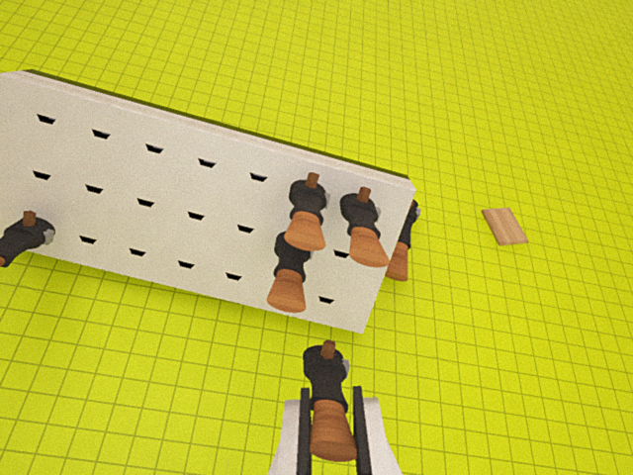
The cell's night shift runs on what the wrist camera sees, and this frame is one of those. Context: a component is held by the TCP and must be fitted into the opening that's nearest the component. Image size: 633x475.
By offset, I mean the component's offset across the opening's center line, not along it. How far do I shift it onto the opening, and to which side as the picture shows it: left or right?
2 mm to the right
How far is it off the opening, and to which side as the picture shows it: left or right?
2 mm to the left
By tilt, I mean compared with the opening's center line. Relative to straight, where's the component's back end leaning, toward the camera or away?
It's leaning toward the camera.
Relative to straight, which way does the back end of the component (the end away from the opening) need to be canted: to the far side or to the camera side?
Far side
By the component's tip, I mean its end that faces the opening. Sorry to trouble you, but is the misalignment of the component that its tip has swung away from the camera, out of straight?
Yes
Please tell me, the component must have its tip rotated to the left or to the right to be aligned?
To the right.
